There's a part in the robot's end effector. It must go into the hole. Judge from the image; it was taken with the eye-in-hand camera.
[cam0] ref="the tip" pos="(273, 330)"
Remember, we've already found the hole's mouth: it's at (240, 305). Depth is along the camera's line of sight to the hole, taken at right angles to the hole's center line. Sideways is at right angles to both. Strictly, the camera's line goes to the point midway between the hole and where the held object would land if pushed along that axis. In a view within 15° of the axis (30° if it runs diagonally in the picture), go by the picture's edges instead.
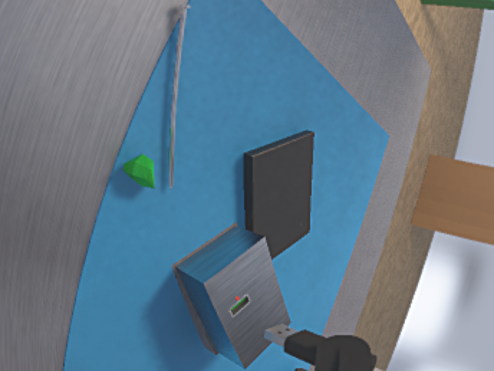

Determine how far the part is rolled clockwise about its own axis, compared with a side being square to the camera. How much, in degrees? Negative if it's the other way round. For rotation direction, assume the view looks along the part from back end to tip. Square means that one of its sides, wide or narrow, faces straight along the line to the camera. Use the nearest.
-31

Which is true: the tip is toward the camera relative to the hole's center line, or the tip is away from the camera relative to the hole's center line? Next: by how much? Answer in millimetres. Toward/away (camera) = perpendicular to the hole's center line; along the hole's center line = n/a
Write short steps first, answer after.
Tip at (273, 330), hole at (240, 305)
Gap along the axis ≈ 25.0 mm
Pushed straight in, it lands at (233, 310)
Its miss has a component of 3.0 px toward the camera
Scale that way ≈ 1.31 px/mm
Offset = 3.0 / 1.31 = 2.3 mm
=> toward, 2.3 mm

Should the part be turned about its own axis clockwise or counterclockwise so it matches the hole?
counterclockwise

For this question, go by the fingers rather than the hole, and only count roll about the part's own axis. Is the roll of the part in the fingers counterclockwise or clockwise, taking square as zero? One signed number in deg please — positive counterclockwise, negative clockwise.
-17

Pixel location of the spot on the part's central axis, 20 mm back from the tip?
(310, 347)

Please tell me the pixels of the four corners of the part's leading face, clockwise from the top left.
(264, 329), (282, 323), (281, 331), (263, 338)

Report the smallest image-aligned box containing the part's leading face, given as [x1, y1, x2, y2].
[263, 323, 282, 338]

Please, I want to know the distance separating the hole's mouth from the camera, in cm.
19.2 cm
